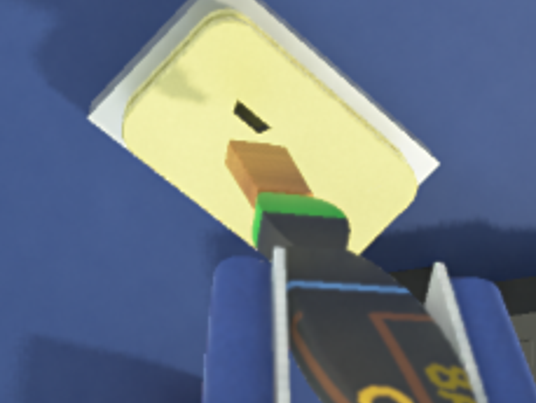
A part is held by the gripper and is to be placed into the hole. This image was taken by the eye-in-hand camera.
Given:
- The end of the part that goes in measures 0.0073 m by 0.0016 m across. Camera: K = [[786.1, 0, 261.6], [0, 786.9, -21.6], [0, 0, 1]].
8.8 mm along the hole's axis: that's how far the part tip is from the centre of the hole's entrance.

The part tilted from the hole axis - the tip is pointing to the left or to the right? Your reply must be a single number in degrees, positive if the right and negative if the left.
-7
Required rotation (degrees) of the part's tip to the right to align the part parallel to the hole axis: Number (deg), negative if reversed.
+7
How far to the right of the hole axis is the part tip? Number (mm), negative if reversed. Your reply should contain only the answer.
-1
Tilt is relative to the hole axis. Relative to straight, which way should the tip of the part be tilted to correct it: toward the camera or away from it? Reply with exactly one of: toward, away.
toward
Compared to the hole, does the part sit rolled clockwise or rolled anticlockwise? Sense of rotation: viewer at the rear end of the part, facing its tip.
Anticlockwise
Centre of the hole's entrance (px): [250, 118]
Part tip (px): [249, 145]
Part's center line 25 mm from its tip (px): [284, 203]
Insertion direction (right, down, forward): [-0.11, -0.25, 0.96]
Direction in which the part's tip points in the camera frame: [-0.21, -0.11, 0.97]
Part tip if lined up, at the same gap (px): [255, 140]
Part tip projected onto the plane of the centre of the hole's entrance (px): [245, 123]
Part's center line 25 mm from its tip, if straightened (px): [266, 226]
